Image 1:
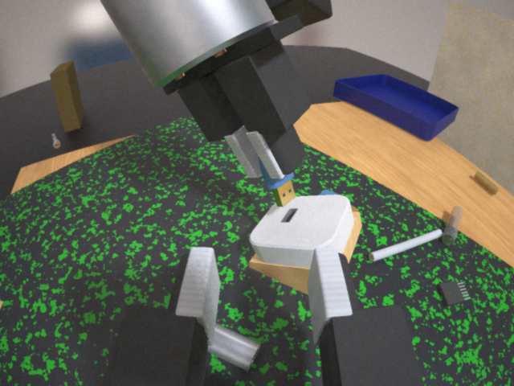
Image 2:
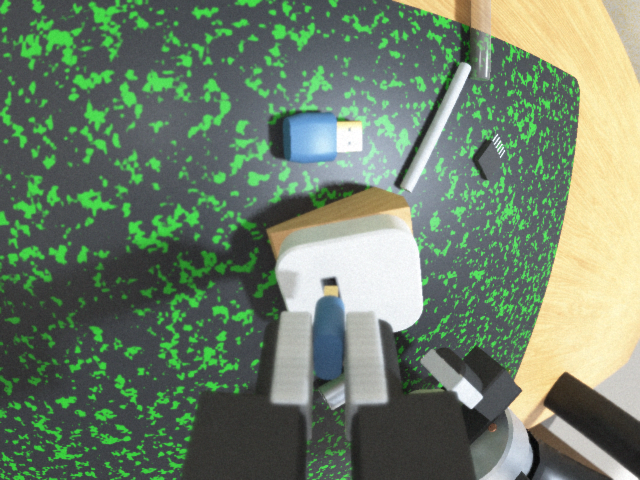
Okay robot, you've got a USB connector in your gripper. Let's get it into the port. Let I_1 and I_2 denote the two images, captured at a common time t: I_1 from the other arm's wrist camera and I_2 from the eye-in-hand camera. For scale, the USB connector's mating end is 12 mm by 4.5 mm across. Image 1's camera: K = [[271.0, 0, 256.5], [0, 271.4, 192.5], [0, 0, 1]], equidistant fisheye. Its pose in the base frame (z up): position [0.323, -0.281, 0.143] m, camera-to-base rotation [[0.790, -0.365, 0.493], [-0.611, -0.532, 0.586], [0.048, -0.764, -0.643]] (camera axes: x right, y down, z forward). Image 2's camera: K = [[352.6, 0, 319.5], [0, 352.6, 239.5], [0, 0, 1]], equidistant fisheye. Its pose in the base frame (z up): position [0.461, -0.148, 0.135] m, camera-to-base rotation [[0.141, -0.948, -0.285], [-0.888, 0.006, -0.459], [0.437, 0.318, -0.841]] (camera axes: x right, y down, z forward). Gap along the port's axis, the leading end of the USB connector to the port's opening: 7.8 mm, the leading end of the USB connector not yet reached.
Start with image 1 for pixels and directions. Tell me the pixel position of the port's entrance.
(289,215)

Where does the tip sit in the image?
(286,202)

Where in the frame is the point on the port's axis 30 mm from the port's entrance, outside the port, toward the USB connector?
(271,168)

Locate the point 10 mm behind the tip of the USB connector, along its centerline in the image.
(281,185)

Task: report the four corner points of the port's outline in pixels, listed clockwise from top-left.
(290,209), (297,208), (288,222), (281,222)

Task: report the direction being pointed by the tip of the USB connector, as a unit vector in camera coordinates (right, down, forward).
[0.31, 0.90, 0.31]

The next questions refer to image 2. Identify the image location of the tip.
(331,301)

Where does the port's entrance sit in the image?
(331,292)

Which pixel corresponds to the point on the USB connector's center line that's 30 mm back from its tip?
(327,357)

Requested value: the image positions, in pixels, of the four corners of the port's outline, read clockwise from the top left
(321,279), (335,277), (341,304), (328,306)

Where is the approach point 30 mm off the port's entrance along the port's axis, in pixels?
(332,351)

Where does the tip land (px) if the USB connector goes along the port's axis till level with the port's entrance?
(330,288)

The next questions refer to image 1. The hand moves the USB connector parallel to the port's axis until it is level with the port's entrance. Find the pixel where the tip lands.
(291,213)

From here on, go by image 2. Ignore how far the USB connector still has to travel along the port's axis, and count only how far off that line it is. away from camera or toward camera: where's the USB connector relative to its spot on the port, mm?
toward camera, 1.9 mm

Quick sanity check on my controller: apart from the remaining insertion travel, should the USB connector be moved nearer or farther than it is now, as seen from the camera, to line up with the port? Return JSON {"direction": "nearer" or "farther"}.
{"direction": "farther"}

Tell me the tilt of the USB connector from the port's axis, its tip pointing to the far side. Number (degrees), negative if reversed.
7

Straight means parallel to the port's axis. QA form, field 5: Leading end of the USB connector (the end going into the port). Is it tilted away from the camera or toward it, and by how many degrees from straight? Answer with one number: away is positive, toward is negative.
7°

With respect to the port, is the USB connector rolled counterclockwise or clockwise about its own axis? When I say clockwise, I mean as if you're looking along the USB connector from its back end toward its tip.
clockwise

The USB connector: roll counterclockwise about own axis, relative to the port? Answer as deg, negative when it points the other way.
-12

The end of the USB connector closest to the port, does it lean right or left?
It leans right.

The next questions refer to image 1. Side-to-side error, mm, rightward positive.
1.2 mm

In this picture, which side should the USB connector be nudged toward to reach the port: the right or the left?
It should be nudged toward the left.

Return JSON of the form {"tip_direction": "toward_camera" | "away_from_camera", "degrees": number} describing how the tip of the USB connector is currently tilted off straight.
{"tip_direction": "toward_camera", "degrees": 6}
